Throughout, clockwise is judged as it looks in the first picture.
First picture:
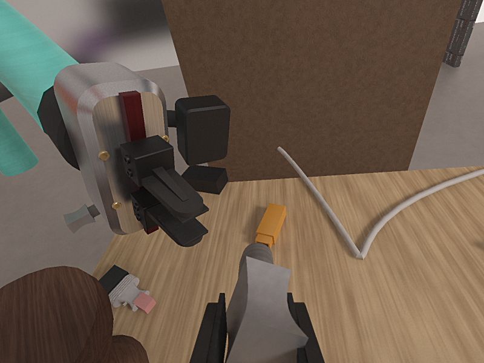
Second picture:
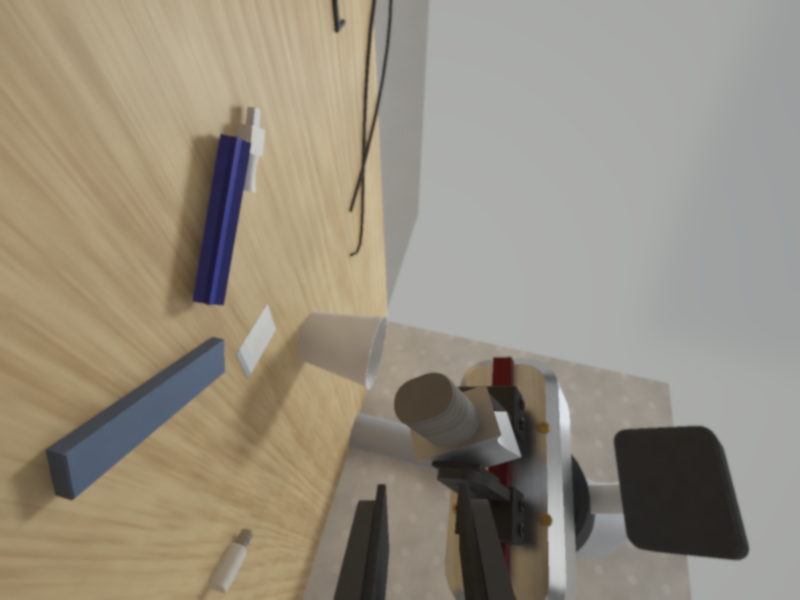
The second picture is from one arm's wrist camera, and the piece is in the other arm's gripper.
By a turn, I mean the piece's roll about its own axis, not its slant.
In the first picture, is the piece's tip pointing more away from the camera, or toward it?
Away
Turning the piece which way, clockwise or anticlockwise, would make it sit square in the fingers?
Anticlockwise
